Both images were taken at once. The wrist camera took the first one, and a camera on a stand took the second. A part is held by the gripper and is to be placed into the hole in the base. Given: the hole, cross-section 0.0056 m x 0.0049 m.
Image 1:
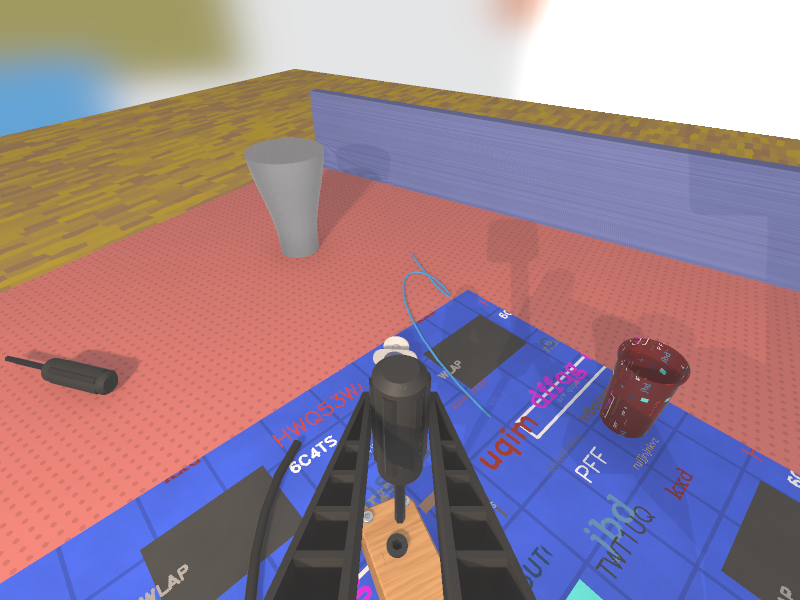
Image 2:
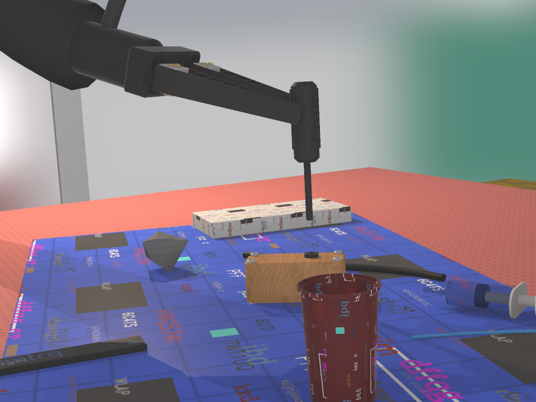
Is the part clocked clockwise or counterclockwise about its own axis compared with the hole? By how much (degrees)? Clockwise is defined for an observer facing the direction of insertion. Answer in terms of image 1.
clockwise, 24 degrees
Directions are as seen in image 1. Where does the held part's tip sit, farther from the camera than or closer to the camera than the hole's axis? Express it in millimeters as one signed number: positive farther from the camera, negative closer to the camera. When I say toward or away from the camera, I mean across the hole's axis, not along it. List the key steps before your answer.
Image 1: bottom at [399, 518], hole at [397, 544]
Image 2: bottom at [309, 220], hole at [311, 253]
Let g be the gap along the axis, d the offset away from image 1's camera, and s the offset to the right in image 1
s ≈ 1.4 mm
In image 1 it looks 10.7 mm out along the axis: 0.39 g + 0.92 d - 0.01 s = 10.7
In image 2 it looks 25.3 mm out along the axis: 0.97 g - 0.1 d - 0.2 s = 25.3
Solving: g = 26.4 mm, d = 0.4 mm
Answer: 0.4
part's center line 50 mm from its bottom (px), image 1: [399, 460]
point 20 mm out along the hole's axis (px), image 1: [397, 526]
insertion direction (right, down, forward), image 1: [0.00, 0.79, 0.61]
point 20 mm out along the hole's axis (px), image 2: [310, 227]
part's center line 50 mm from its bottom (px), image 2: [306, 155]
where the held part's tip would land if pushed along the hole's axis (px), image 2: [311, 253]
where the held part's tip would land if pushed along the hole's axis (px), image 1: [399, 543]
